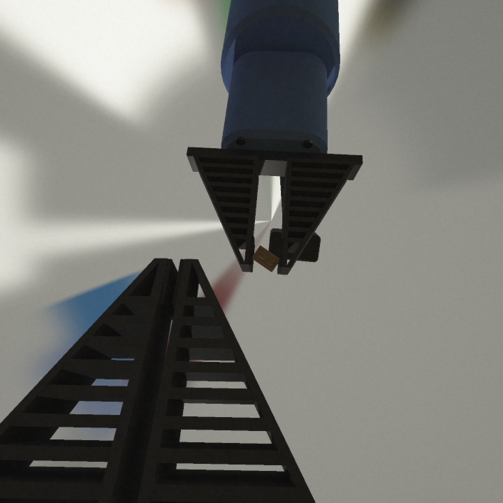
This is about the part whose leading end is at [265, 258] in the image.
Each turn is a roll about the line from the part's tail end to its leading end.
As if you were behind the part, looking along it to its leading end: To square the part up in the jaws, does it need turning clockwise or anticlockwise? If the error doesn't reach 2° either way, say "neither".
Clockwise
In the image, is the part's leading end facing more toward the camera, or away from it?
Toward
